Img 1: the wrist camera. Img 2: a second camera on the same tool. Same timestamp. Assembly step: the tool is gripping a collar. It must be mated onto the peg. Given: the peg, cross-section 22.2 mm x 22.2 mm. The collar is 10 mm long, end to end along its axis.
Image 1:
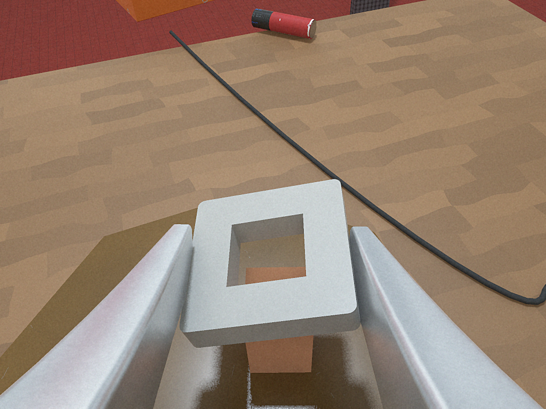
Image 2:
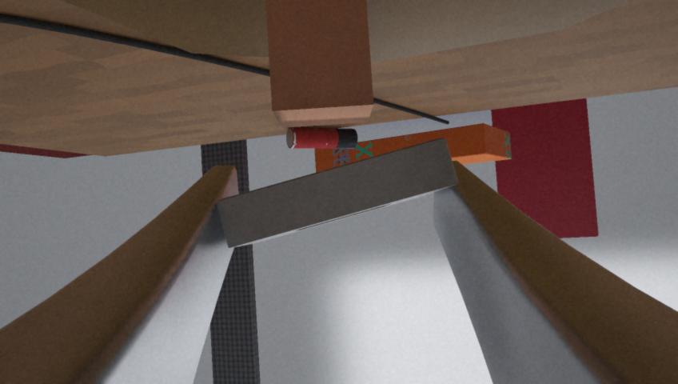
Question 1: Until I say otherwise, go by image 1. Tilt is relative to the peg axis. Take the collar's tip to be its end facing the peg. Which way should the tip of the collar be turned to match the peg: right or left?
Left
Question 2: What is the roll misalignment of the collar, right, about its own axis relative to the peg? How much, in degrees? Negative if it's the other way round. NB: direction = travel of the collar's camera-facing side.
0
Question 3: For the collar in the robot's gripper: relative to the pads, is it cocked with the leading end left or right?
Right
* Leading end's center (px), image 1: [274, 267]
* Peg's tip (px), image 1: [278, 295]
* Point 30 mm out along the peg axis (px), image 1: [275, 237]
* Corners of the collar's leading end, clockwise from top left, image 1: [208, 220], [343, 198], [361, 330], [191, 349]
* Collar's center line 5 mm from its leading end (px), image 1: [270, 257]
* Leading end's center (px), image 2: [331, 178]
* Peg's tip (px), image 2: [323, 117]
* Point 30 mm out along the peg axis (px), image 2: [331, 243]
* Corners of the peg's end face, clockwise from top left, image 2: [272, 111], [373, 104], [367, 122], [281, 127]
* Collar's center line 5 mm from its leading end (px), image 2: [337, 198]
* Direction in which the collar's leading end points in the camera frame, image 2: [-0.27, -0.96, 0.06]
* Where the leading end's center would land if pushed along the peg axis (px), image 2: [327, 117]
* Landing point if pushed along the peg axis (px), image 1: [275, 293]
